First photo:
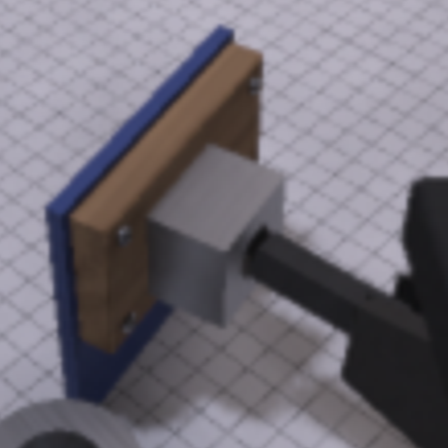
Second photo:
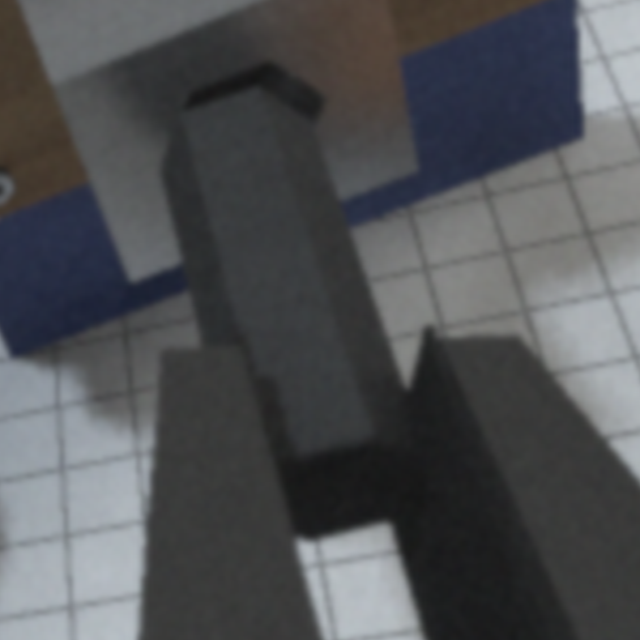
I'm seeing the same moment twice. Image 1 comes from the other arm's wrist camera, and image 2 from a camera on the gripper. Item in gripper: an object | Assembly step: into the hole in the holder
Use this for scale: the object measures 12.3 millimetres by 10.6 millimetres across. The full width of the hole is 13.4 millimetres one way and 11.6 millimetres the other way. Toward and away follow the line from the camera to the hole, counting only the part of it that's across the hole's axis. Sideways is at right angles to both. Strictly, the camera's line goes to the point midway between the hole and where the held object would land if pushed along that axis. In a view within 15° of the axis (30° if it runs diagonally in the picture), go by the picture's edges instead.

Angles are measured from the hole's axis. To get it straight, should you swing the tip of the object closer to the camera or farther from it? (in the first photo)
closer
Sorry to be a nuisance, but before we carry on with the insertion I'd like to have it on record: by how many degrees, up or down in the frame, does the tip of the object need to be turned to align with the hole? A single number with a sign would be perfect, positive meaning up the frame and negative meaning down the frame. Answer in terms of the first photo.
-6°
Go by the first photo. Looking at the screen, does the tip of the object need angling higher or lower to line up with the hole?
Lower
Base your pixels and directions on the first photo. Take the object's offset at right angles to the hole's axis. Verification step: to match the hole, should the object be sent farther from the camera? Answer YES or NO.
YES
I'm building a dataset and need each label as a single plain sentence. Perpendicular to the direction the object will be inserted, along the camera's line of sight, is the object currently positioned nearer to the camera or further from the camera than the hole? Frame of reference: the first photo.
It is positioned nearer to the camera.
